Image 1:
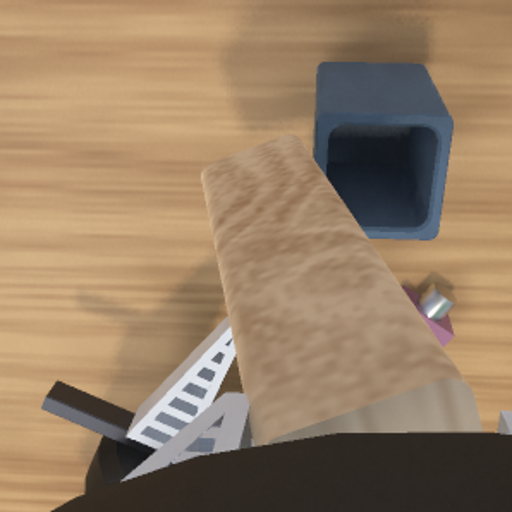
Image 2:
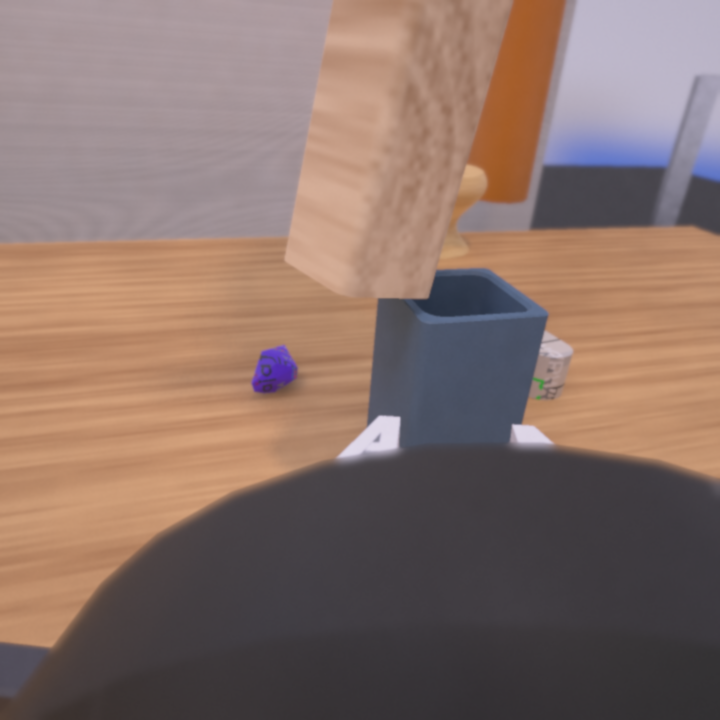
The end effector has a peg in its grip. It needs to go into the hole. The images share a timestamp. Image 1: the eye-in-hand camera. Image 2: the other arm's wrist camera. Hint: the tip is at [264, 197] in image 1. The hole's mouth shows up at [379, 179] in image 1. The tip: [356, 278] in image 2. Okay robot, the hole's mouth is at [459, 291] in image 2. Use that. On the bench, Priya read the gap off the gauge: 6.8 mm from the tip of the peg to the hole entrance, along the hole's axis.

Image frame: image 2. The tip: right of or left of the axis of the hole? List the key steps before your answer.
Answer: Tip at [356, 278], hole at [459, 291]
Gap along the axis ≈ 6.8 mm
Pushed straight in, it lands at [354, 302]
Its miss has a component of 103.1 px left
Scale that way ≈ 3.73 px/mm
Offset = 103.1 / 3.73 = 27.6 mm
=> left

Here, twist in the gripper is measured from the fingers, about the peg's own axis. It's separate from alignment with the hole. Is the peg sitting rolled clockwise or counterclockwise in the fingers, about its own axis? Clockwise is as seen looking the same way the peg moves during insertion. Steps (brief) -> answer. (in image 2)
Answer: Across its tip, its midline runs from [308, 275] to [398, 280]
Square in the fingers, that would run from [300, 269] to [407, 285]
So it's rolled about 19° counterclockwise
=> counterclockwise

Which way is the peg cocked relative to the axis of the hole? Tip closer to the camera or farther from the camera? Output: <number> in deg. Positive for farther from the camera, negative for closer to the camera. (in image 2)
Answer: -8

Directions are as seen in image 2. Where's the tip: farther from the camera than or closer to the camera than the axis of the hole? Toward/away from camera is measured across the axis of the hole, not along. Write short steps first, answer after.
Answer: Image 2: tip at [356, 278], hole at [459, 291]
Image 1: tip at [264, 197], hole at [379, 179]
Let g be the gap along the axis, d the offset away from image 2's camera, and s the offset to the right in image 2
s ≈ -27.7 mm
In image 2 it looks -0.2 mm out along the axis: 0.94 g + 0.35 d + 0.03 s = -0.2
In image 1 it looks -2.0 mm out along the axis: 0.36 g - 0.73 d + 0.58 s = -2.0
Solving: g = 6.6 mm, d = -16.0 mm
=> closer

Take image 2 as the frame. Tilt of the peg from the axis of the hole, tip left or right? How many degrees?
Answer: left, 9°

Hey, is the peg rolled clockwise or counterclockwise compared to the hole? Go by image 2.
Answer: counterclockwise

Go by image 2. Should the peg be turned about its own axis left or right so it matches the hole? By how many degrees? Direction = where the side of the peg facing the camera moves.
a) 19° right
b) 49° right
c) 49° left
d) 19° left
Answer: d

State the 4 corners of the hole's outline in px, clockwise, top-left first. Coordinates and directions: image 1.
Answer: [329, 125], [440, 128], [426, 229], [323, 226]

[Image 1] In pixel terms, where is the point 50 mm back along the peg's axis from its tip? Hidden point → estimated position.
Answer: [294, 269]

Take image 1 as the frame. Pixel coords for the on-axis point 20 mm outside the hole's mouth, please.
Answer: [384, 207]

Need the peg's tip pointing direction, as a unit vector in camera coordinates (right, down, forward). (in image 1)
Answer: [-0.11, -0.46, 0.88]

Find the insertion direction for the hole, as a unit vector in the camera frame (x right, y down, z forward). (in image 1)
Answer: [0.08, -0.51, 0.85]

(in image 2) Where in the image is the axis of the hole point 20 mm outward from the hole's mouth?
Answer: [471, 220]

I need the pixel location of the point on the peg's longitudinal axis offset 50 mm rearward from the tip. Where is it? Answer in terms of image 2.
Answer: [407, 62]

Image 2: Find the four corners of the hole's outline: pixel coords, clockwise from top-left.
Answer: [392, 275], [482, 271], [534, 309], [431, 316]

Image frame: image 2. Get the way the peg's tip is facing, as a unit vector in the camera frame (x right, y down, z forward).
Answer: [-0.23, 0.90, 0.36]

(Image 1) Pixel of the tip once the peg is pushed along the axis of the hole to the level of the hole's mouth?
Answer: [265, 188]

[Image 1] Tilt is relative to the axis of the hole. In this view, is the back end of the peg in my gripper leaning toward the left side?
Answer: No

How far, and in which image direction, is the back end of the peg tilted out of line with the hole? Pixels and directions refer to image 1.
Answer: 11° to the right
